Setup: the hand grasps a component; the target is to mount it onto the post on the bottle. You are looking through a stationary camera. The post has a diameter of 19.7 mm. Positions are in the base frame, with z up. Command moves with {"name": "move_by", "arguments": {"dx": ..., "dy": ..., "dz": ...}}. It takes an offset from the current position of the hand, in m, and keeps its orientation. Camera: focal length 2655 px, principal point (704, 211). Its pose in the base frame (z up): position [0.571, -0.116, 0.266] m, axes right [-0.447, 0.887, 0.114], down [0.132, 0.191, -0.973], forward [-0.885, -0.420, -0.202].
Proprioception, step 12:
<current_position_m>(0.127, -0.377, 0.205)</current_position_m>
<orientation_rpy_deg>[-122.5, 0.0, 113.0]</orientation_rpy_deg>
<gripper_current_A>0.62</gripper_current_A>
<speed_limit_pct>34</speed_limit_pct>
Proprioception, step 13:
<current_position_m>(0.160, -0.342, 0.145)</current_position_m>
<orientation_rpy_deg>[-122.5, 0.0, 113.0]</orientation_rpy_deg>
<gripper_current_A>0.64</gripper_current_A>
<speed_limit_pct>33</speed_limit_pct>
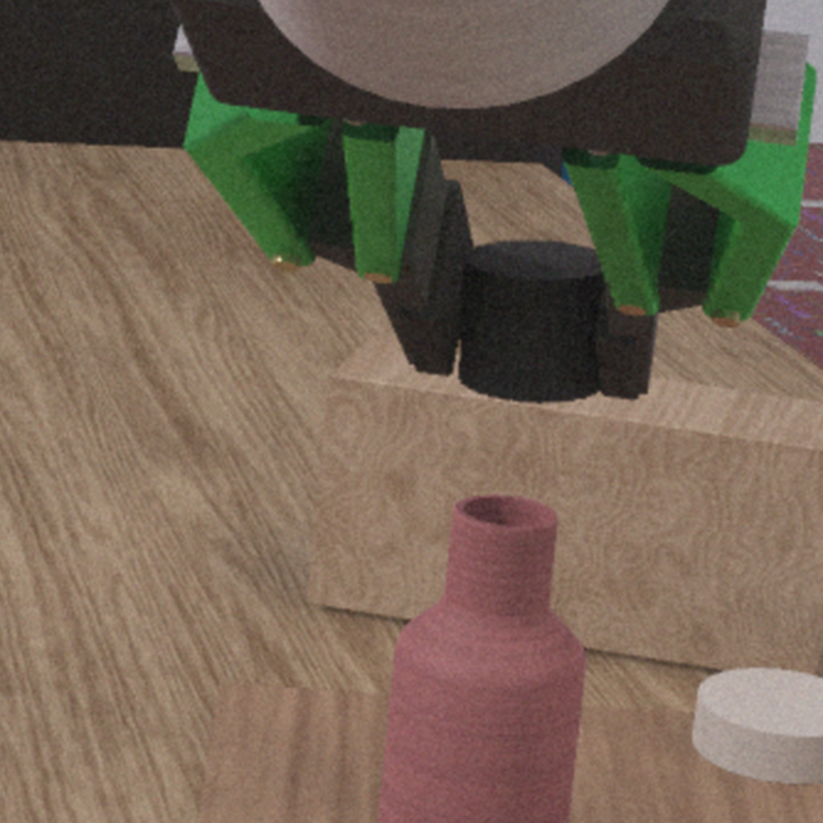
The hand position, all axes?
(0.160, -0.342, 0.145)
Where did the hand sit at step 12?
(0.127, -0.377, 0.205)
